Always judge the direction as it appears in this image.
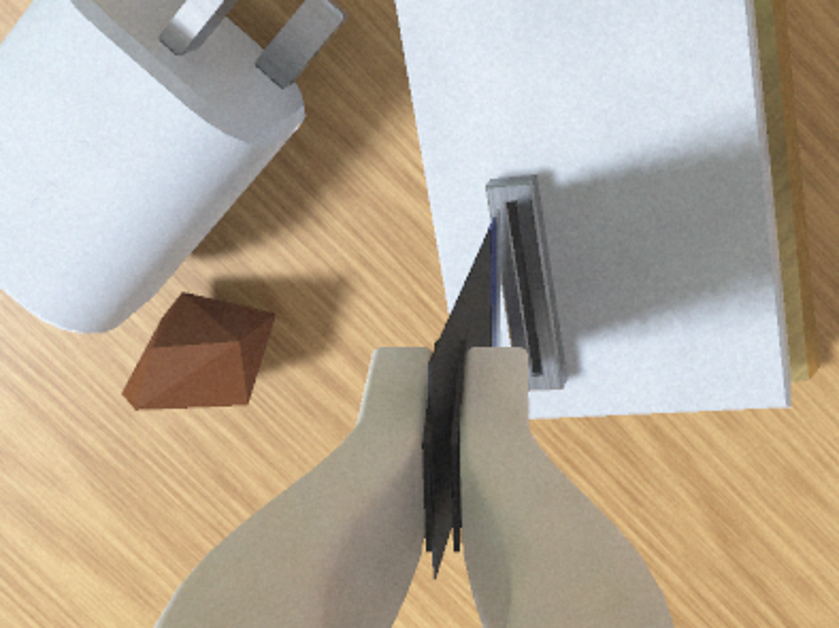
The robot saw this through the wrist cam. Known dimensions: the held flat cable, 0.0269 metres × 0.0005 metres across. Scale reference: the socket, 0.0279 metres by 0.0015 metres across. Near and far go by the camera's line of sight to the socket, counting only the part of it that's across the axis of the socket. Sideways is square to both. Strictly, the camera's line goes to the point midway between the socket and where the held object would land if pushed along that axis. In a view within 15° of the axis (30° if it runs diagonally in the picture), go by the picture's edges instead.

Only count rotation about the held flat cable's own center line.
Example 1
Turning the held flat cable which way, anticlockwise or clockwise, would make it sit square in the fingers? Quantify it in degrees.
0°

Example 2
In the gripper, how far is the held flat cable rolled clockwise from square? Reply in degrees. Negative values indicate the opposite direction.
0
